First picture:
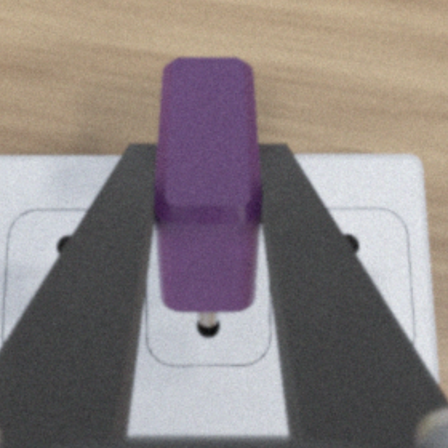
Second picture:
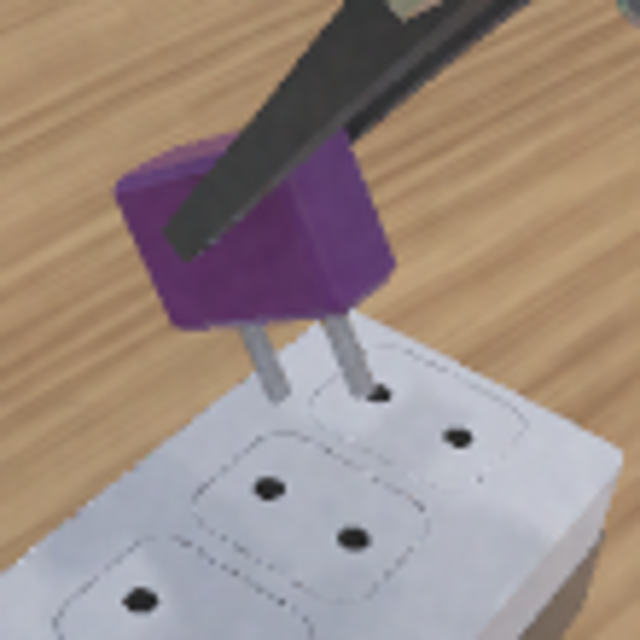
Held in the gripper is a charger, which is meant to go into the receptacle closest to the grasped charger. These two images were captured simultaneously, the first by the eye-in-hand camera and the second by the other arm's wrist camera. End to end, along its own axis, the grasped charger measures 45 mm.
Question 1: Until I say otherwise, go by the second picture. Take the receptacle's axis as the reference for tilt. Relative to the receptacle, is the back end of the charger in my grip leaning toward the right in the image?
No

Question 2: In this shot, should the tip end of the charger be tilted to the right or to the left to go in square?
It should be tilted to the left.

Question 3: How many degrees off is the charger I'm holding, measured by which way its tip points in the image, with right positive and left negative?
27°

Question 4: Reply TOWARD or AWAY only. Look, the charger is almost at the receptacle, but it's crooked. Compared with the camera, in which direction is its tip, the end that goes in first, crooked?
TOWARD
